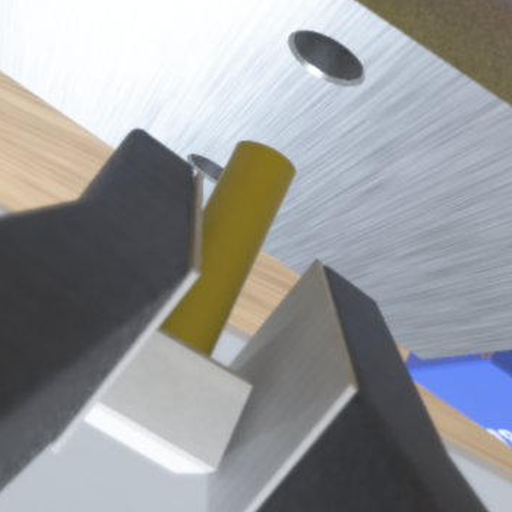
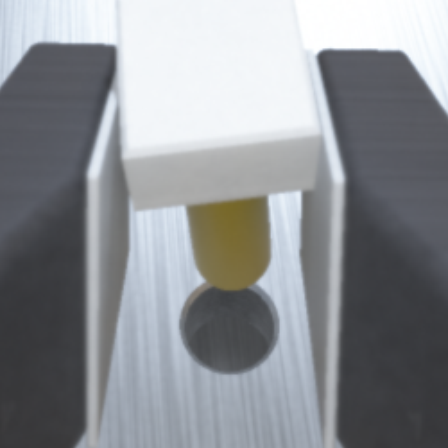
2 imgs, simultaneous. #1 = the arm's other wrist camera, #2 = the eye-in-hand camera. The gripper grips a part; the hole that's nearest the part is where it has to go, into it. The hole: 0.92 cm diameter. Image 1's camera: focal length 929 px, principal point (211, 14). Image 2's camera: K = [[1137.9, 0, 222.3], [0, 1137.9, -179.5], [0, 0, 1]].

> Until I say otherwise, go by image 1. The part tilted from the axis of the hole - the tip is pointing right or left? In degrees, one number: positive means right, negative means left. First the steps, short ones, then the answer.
Tip at (265, 159)
30 mm back along its center line: (138, 420)
If it were straight, that would be at (114, 408)
The difference has a component of 26.1 px right
At about 10.51 px/mm, that's 26.1 / 10.51 = 2.5 mm
Its back end leans asin(2.5 / 30) = 5° that way, so its tip points left
=> -5

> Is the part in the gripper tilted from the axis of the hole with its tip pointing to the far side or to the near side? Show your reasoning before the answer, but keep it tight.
If it were straight, the part would be seen about 69° from end-on
It's seen about 67° from end-on
Its back end leans 69 - 67 = 2° to the near side, so its tip points to the far side
=> far side
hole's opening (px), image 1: (325, 58)
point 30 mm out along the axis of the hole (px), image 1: (194, 275)
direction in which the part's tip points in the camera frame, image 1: [0.43, -0.75, 0.49]
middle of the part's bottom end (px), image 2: (232, 251)
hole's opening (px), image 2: (229, 323)
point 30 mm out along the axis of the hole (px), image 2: (236, 156)
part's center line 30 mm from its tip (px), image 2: (213, 71)
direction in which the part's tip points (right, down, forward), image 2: [0.05, 0.72, 0.69]
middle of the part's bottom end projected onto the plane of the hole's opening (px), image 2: (229, 327)
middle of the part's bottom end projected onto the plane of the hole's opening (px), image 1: (327, 58)
